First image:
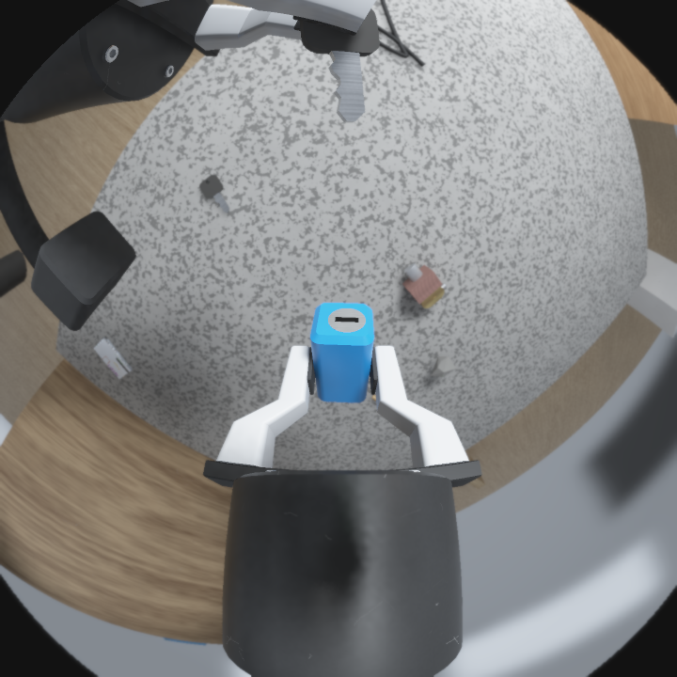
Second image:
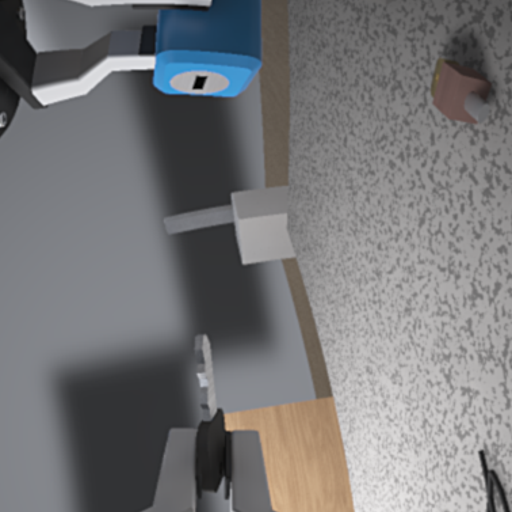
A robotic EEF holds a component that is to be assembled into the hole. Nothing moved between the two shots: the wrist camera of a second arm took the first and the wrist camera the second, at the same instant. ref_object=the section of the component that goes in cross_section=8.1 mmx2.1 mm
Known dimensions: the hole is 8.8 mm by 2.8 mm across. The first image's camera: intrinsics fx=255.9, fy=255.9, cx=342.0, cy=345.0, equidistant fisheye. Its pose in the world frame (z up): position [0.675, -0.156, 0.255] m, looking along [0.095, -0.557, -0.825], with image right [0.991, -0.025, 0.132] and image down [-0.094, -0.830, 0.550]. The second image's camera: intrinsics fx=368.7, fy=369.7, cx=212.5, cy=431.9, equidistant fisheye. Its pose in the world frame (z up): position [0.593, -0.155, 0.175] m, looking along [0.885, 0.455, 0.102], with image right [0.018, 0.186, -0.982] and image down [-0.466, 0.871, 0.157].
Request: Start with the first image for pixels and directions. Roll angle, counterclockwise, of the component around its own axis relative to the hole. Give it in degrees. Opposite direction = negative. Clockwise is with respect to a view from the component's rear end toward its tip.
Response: +22.9
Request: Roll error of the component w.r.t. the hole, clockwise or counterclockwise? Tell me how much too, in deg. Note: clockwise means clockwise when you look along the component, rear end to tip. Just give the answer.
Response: 22.9 degrees counterclockwise
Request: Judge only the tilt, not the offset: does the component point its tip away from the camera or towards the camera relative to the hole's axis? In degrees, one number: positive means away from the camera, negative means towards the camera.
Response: -6.4
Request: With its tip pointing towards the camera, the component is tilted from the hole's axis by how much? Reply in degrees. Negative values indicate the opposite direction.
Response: +6.4
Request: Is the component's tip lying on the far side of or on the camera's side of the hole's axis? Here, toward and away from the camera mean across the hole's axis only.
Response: Far side
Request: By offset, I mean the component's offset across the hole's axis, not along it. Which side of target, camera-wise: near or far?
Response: Far.
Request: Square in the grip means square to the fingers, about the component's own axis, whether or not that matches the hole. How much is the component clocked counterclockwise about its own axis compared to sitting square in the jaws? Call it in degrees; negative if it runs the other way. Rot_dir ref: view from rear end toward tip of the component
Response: +13.0
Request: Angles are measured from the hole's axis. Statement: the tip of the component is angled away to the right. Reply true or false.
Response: true
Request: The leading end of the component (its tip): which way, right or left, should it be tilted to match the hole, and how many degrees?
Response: Left, 4.7°
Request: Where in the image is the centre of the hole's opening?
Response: (346, 319)
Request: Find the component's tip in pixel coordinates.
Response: (349, 121)
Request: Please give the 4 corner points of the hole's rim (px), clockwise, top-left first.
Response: (335, 317), (358, 317), (358, 322), (334, 321)
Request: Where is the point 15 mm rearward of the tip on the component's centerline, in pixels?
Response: (345, 74)
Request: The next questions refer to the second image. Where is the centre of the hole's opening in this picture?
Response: (199, 82)
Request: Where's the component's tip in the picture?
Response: (200, 335)
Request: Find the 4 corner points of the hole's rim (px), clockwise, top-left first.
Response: (196, 75), (207, 76), (202, 89), (191, 89)
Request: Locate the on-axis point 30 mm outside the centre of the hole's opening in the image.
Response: (197, 189)
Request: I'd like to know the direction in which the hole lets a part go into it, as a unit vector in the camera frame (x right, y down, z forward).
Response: [0.02, -0.88, -0.47]
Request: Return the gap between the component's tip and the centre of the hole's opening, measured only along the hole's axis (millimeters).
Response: 67.1
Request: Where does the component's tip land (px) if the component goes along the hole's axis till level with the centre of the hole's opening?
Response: (204, 83)
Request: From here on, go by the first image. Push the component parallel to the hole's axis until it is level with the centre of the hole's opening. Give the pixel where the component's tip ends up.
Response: (347, 317)
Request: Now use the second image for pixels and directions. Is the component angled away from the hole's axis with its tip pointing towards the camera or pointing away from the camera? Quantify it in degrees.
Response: 4.1 degrees away
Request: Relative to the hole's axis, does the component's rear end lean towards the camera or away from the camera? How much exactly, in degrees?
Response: 4.1 degrees towards
